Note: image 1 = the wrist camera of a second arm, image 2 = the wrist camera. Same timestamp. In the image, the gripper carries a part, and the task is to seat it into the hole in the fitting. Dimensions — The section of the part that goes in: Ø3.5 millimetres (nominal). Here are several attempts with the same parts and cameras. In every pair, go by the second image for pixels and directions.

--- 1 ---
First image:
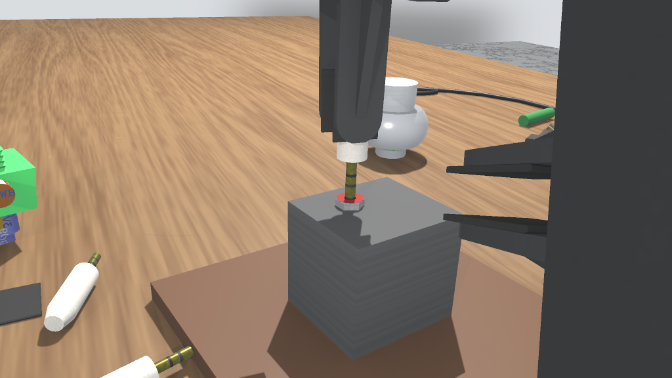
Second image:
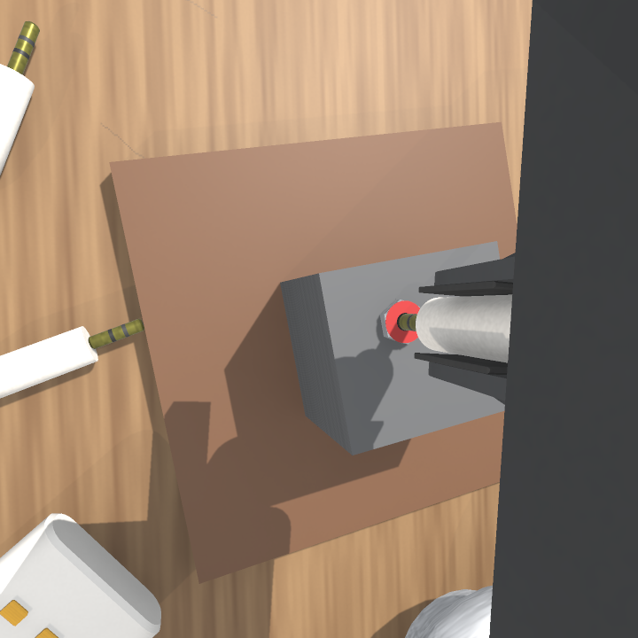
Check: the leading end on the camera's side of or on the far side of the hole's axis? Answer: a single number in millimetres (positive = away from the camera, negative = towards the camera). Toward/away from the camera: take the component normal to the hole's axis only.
0
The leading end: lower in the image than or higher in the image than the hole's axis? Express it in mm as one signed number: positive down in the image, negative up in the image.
0
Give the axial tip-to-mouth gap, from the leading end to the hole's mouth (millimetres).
0 mm

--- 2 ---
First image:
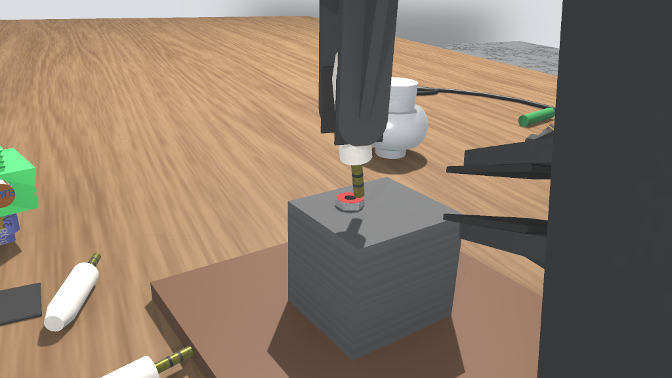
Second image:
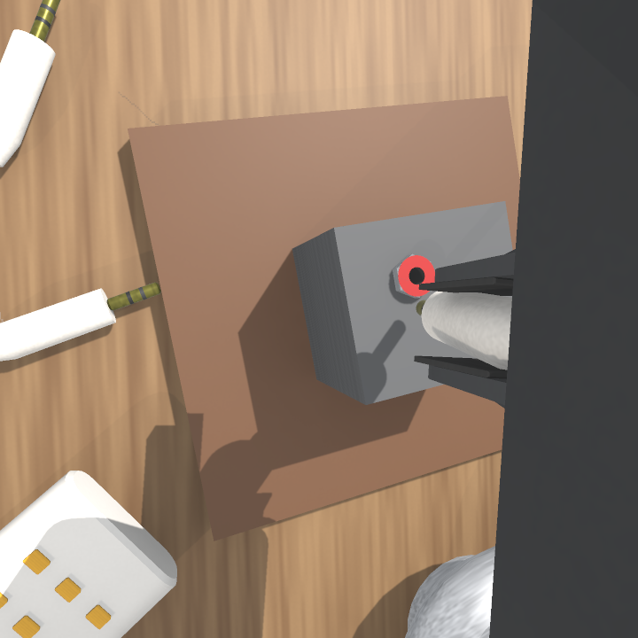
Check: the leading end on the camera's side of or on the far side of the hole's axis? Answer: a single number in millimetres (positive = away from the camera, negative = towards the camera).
-1
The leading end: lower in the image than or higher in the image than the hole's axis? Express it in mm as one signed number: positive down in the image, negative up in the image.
+7
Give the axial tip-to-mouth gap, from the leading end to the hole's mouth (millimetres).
4 mm

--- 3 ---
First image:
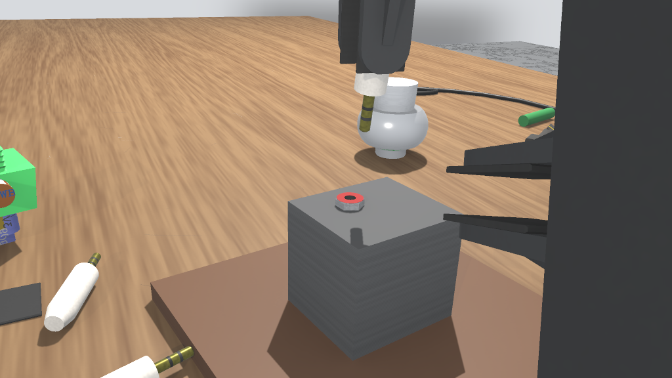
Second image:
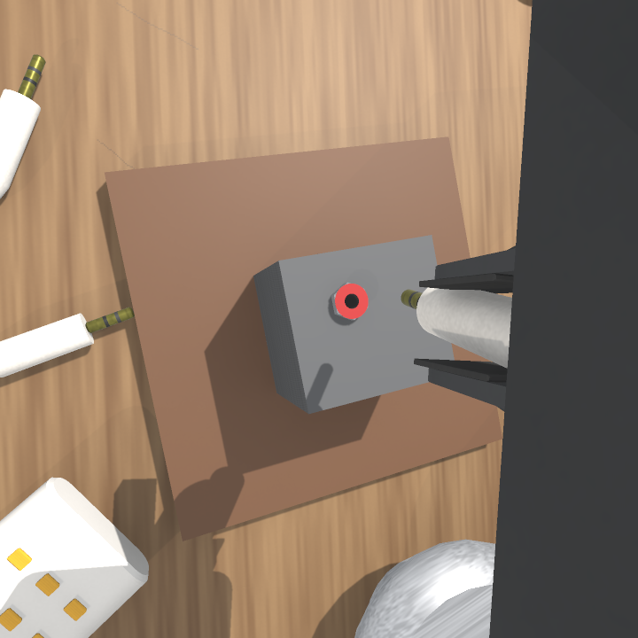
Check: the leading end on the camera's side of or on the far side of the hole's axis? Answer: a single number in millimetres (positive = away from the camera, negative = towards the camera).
+4
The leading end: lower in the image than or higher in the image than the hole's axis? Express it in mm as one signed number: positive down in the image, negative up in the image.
+1
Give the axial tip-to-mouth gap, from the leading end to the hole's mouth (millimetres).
23 mm

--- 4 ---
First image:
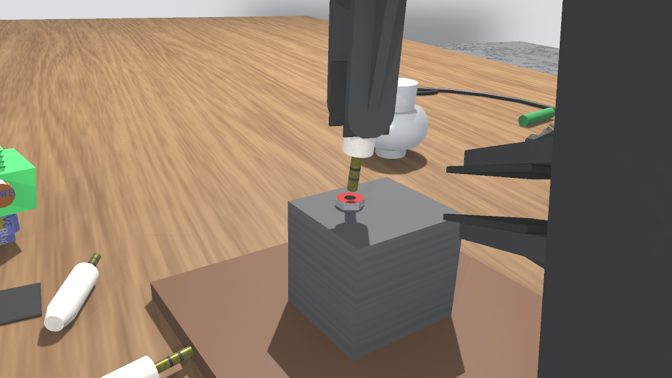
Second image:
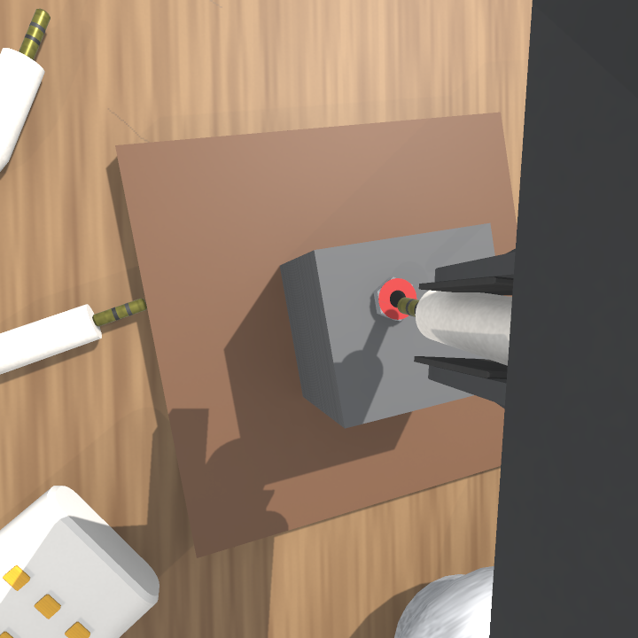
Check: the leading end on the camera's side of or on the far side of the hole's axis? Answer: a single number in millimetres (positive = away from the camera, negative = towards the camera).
0
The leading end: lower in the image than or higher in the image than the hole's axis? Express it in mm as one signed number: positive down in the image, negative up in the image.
+1
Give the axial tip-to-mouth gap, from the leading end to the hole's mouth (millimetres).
3 mm
